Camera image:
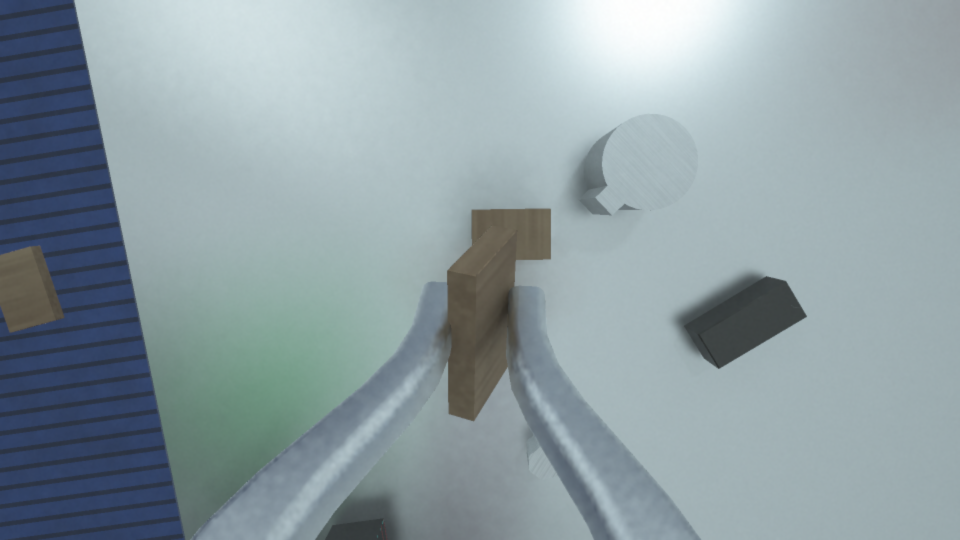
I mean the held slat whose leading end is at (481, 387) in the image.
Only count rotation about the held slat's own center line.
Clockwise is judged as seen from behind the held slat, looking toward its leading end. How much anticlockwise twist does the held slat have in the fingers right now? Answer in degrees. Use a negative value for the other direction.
-18.9
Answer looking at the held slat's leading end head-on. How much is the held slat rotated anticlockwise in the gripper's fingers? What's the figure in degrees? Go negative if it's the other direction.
18.9
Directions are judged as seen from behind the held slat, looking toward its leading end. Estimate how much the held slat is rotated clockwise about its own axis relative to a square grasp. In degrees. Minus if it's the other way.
18.9
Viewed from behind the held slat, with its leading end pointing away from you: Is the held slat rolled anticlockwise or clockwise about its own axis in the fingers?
clockwise
